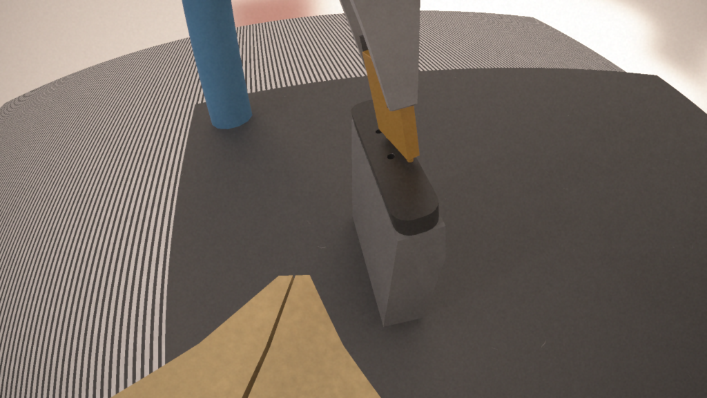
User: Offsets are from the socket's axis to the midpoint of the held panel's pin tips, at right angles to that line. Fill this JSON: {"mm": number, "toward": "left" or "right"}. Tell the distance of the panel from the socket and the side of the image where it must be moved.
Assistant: {"mm": 9, "toward": "left"}
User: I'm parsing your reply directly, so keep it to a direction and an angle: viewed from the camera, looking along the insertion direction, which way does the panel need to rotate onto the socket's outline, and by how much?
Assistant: clockwise 11°
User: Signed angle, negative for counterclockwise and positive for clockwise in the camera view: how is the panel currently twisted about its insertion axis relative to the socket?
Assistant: -11°
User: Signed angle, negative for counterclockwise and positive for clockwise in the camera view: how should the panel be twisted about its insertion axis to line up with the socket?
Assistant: 11°
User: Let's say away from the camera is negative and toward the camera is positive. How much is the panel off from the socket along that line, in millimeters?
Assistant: +9 mm
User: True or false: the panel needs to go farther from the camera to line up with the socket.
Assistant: True
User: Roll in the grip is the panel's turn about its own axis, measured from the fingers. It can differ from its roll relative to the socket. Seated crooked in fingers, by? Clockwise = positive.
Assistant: -11°
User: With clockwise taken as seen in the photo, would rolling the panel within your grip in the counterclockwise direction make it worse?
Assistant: Yes
